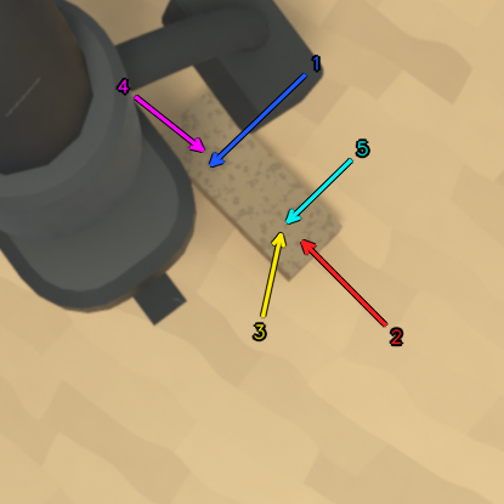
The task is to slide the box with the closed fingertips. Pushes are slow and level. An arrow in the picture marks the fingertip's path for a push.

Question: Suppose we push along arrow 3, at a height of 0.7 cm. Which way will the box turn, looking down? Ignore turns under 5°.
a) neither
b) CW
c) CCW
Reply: c
